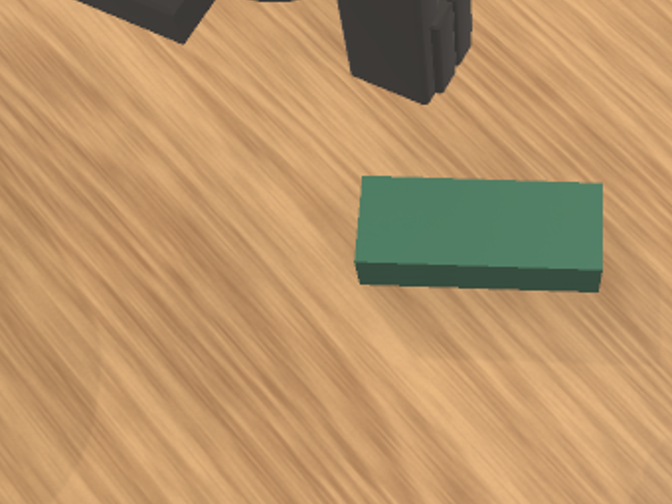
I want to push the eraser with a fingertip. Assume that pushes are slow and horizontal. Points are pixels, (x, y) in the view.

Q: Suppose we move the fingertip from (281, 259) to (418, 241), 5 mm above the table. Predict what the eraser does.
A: It slides along with almost no turn.
